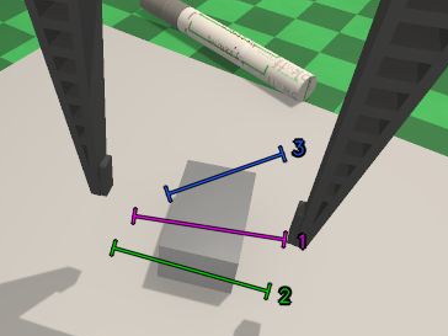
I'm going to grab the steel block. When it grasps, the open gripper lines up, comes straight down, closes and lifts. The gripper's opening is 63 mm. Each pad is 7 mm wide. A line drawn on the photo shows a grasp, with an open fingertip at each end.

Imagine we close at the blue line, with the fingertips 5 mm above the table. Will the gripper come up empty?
Yes
